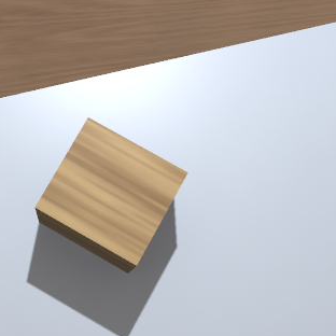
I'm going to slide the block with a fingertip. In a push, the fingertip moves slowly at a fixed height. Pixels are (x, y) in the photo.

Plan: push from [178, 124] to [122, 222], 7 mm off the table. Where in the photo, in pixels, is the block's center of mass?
[109, 198]

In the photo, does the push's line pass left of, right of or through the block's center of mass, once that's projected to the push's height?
Right of it

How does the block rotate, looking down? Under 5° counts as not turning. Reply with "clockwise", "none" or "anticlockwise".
clockwise
